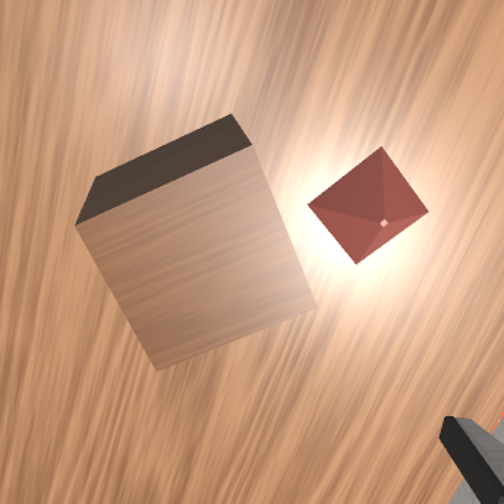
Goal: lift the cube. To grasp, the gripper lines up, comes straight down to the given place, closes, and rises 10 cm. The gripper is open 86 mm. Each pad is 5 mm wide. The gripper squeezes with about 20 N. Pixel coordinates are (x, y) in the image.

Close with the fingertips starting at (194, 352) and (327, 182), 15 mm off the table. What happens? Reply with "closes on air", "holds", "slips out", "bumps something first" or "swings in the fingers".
slips out
